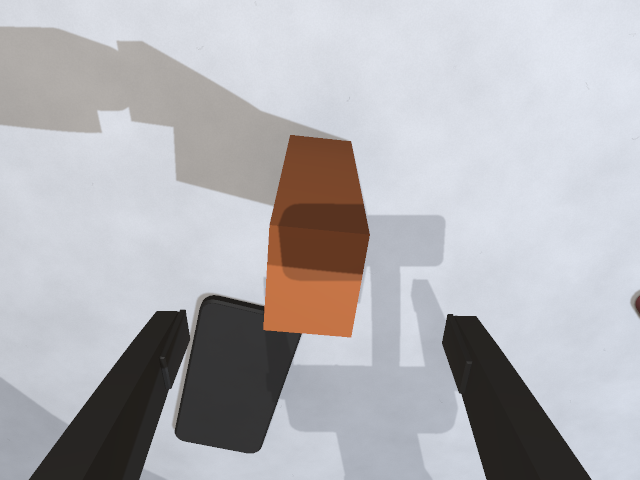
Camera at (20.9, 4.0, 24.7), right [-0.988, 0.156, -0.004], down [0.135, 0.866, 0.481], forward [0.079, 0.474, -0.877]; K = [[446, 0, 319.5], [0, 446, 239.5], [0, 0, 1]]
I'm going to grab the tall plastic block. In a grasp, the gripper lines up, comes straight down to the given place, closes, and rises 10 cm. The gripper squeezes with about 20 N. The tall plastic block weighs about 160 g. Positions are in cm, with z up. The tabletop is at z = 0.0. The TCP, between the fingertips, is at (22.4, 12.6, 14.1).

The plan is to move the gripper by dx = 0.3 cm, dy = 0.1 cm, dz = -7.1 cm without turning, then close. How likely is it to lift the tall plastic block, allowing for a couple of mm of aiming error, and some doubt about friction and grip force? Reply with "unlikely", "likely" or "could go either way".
likely

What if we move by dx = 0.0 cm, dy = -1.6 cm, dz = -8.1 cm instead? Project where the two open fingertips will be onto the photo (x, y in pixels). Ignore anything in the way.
(225, 176) and (399, 179)

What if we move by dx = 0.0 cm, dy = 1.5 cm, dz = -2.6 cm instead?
(219, 311) and (428, 314)
